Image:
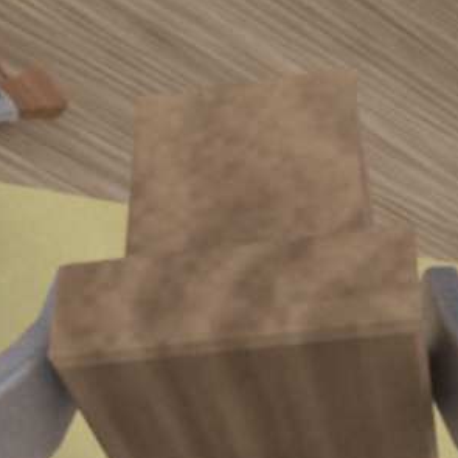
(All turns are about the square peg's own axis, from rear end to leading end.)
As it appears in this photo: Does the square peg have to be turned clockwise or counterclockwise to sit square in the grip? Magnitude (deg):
clockwise, 10.3 degrees

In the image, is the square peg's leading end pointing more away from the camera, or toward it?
away
